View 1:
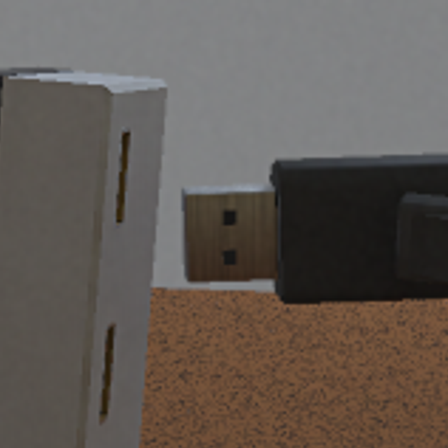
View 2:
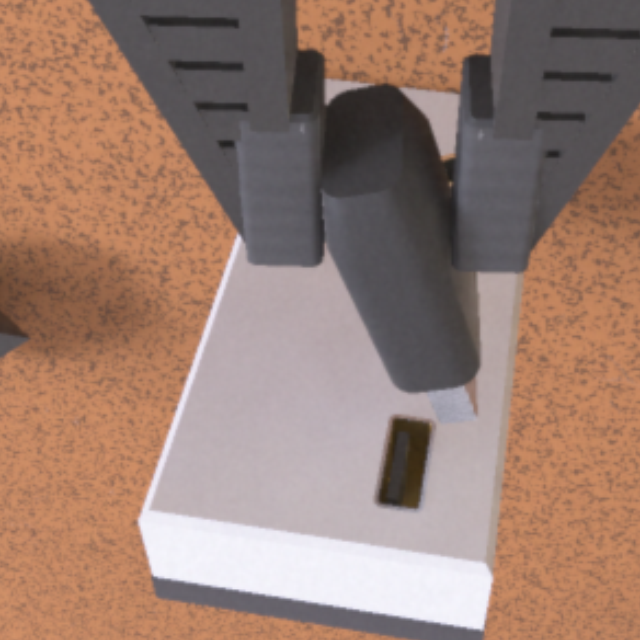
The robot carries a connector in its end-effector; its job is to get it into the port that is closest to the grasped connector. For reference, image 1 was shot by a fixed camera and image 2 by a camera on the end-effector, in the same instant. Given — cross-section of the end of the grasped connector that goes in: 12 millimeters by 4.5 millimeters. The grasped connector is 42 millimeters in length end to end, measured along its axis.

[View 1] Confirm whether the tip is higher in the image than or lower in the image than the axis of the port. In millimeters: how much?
6.7 mm lower

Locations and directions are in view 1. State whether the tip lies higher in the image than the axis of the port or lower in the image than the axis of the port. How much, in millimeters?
6.7 mm lower

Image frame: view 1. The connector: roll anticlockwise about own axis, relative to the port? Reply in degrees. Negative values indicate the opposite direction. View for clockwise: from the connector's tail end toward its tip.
+8

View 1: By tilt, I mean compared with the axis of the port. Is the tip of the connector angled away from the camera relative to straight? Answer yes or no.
no

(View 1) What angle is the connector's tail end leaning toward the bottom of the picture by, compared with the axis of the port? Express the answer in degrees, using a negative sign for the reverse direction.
-8

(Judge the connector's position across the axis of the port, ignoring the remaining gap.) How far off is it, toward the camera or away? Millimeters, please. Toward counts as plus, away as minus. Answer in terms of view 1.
+4.4 mm

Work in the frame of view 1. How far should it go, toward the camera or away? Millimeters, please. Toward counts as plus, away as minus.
-4.4 mm
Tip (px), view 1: [184, 234]
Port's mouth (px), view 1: [122, 178]
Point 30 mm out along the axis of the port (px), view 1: [347, 200]
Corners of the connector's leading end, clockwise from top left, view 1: [181, 186], [184, 193], [187, 283], [183, 275]
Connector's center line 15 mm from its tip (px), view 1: [298, 230]
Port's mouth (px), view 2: [405, 462]
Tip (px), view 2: [457, 378]
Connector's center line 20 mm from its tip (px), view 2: [418, 279]
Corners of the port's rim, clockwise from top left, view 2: [393, 417], [432, 422], [418, 510], [377, 503]
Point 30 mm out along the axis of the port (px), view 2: [415, 301]
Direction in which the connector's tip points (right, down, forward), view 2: [0.26, 0.61, 0.75]
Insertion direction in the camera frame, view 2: [-0.01, 0.69, 0.73]
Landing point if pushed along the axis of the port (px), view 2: [452, 425]
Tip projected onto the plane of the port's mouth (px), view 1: [111, 227]
